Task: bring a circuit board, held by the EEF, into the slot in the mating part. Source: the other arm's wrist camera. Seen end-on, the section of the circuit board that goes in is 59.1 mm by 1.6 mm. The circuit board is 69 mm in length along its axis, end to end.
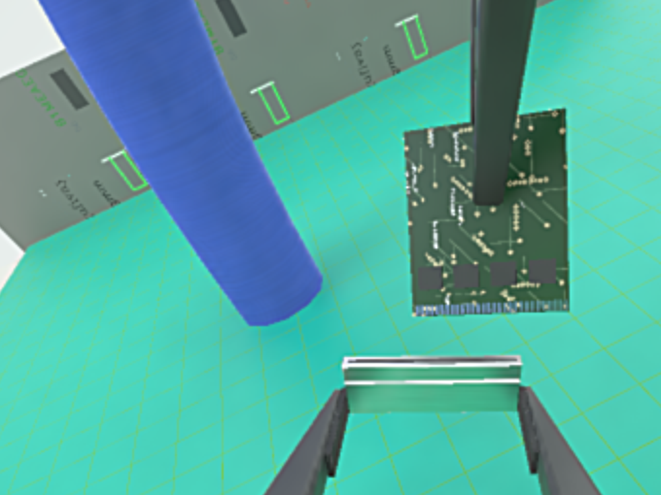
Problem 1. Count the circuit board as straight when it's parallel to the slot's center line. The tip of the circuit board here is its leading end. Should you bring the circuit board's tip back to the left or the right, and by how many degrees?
The left, 3°

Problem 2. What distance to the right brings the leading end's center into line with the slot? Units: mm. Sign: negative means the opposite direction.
-19.9

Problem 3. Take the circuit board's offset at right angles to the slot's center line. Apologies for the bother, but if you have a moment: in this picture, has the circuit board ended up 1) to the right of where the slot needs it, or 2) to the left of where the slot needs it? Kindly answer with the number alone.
1

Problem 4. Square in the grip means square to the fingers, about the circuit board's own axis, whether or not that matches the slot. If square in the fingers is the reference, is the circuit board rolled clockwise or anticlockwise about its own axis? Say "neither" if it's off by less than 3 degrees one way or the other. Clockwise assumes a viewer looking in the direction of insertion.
Clockwise

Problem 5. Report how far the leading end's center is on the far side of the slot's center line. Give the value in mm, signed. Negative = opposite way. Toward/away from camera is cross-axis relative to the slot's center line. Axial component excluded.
18.9

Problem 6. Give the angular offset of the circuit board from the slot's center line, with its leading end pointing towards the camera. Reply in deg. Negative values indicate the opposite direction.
33

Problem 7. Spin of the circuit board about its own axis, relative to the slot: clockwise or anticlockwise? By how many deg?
18 degrees clockwise

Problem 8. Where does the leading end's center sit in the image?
[488, 314]

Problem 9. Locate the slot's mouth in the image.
[432, 360]

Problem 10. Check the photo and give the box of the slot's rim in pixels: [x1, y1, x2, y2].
[348, 357, 515, 363]

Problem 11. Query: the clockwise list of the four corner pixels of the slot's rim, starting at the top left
[349, 359], [514, 357], [515, 361], [348, 363]

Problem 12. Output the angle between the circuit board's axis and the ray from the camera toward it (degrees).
89

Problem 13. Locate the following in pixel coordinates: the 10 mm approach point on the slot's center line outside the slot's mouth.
[431, 337]

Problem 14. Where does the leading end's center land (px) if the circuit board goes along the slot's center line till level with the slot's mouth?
[487, 329]
